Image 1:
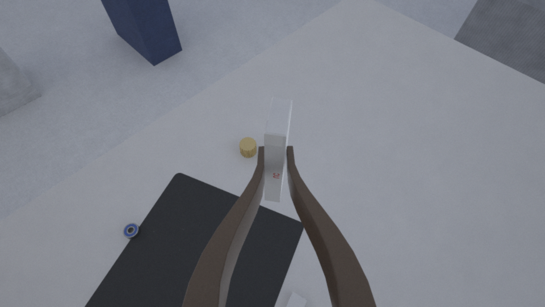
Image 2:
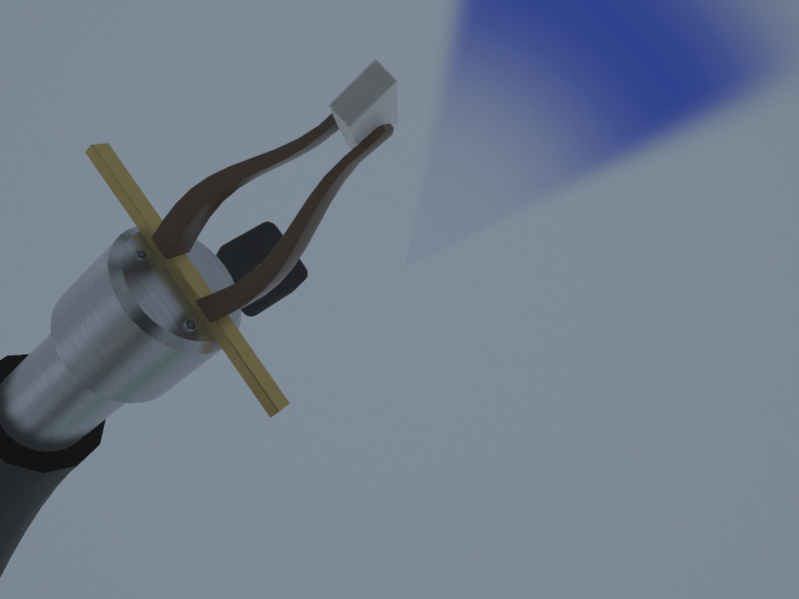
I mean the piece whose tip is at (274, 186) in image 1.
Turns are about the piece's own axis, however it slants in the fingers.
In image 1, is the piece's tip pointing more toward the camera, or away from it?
away
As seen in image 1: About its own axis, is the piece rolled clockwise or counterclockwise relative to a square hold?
clockwise
